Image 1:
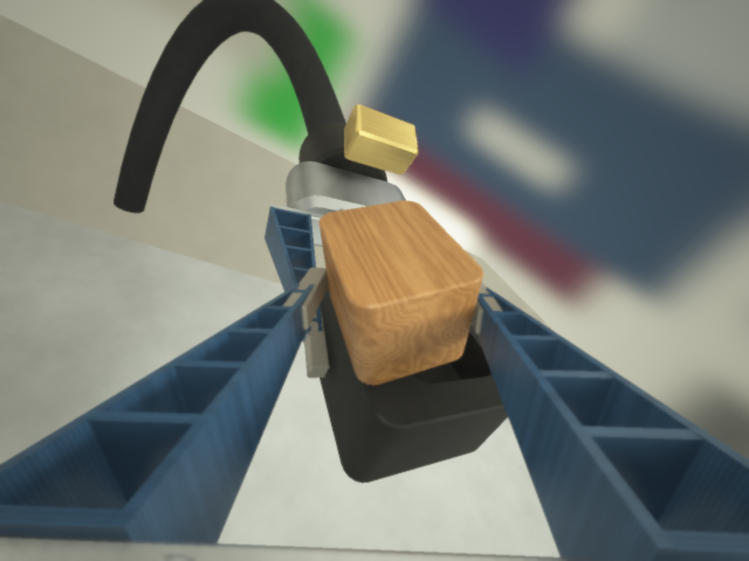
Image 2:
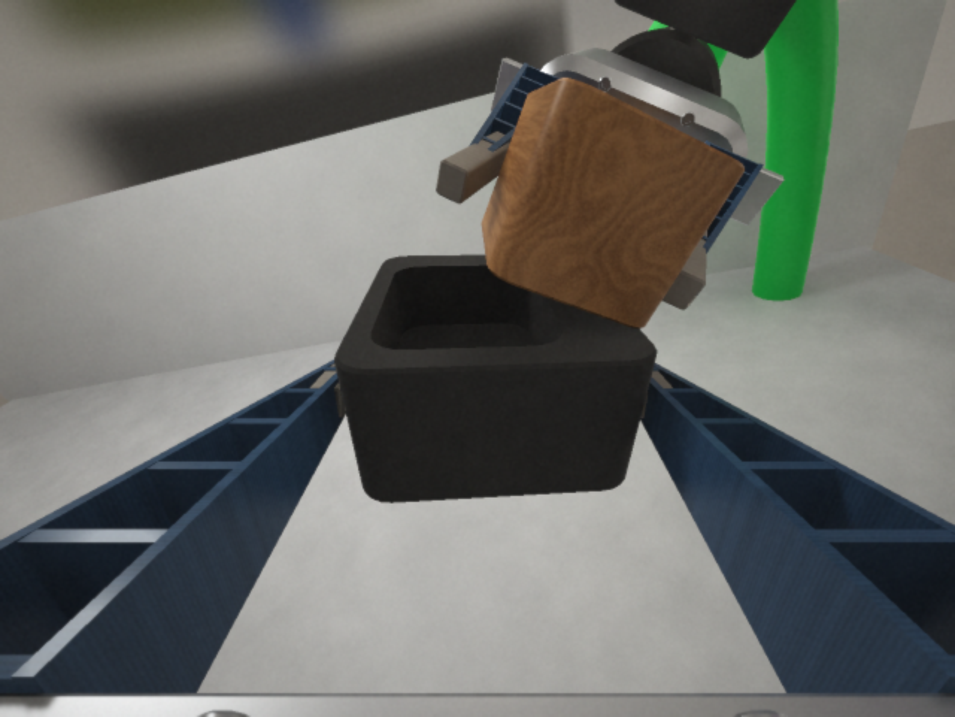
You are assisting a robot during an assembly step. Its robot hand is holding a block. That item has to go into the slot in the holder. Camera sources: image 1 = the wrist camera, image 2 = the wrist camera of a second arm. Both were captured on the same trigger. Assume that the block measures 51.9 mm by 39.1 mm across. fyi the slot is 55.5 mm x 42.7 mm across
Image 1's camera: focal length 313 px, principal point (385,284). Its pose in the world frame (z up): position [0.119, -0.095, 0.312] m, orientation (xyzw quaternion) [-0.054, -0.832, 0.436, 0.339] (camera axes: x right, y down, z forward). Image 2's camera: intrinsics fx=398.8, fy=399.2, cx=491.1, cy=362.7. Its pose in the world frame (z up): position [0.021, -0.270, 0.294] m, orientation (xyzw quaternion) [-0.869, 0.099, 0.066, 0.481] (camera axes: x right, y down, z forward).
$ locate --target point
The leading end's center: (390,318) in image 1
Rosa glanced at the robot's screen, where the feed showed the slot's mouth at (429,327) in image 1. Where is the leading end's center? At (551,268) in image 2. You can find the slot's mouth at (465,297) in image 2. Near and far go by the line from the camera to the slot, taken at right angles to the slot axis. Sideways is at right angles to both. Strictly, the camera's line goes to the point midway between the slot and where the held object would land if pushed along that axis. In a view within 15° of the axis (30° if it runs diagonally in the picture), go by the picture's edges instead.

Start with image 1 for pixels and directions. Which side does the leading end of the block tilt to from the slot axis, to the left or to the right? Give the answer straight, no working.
right
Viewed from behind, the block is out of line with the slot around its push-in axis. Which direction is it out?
Clockwise
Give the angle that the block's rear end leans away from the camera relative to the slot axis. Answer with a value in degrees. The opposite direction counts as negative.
-14
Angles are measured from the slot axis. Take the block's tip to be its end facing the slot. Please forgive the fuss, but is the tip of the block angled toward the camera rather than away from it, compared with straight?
No
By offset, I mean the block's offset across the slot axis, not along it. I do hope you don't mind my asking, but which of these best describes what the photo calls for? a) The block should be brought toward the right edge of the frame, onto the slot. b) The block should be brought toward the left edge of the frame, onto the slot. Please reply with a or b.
a
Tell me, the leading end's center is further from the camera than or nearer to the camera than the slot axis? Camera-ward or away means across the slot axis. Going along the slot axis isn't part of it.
nearer
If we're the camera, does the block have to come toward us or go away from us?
away from us
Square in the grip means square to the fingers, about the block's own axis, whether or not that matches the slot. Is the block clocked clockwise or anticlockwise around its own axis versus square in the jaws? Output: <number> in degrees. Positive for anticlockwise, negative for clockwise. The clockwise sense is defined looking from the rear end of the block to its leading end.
21
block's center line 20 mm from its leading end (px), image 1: (391,278)
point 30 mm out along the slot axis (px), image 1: (460,272)
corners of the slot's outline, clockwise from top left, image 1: (365,285), (437,289), (501,374), (415,386)
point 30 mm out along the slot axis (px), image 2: (462,173)
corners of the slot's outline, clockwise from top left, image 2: (397,266), (528,264), (570,344), (363,351)
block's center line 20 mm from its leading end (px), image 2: (587,192)
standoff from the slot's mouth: 7 mm
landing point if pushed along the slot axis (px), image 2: (549,293)
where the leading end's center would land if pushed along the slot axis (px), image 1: (384,330)
